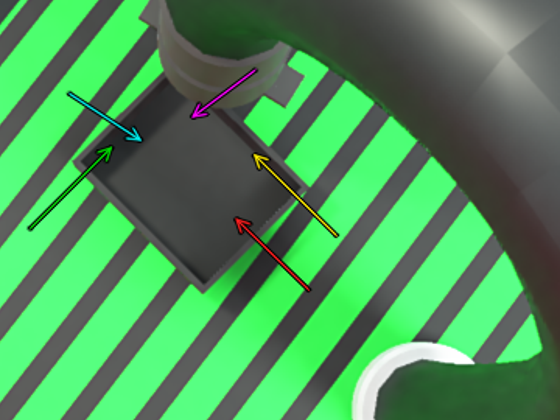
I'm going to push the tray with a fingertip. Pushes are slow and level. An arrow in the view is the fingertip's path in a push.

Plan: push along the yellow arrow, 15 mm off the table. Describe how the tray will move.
It slides, and turns counterclockwise by about 25° (seen from above).
